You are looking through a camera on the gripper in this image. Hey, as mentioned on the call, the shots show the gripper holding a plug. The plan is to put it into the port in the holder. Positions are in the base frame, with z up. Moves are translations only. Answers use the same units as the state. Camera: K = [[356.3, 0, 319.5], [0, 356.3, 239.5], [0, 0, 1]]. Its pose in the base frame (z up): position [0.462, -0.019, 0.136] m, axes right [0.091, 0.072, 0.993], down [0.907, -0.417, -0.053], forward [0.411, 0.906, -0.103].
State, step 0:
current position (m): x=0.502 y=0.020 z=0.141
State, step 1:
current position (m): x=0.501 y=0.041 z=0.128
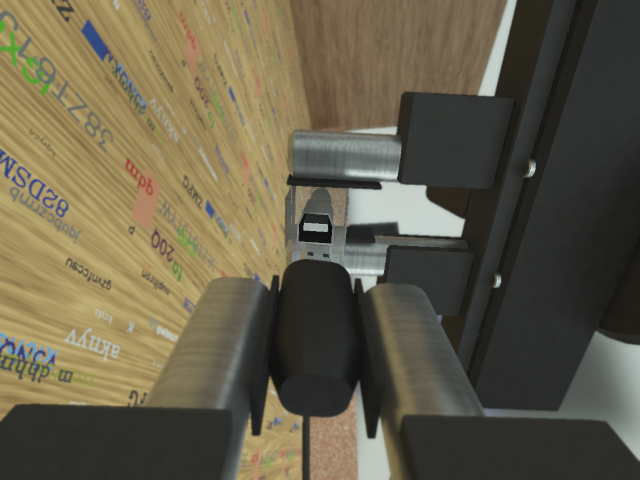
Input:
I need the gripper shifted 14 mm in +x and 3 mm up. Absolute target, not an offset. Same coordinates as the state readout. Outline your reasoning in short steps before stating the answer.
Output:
Now at x=0.501 y=0.041 z=0.128
Move by x=0.014 y=0.000 z=0.003
x: 0.501 + 0.014 = 0.515
y: 0.041 + 0.000 = 0.041
z: 0.128 + 0.003 = 0.131
Final answer: x=0.515 y=0.041 z=0.131

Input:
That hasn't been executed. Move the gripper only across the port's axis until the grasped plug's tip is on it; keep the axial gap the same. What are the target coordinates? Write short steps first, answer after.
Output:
Now at x=0.501 y=0.041 z=0.128
Move by x=-0.004 y=0.000 z=0.000
x: 0.501 - 0.004 = 0.497
y: 0.041 + 0.000 = 0.041
z: 0.128 + 0.000 = 0.128
Final answer: x=0.497 y=0.041 z=0.128
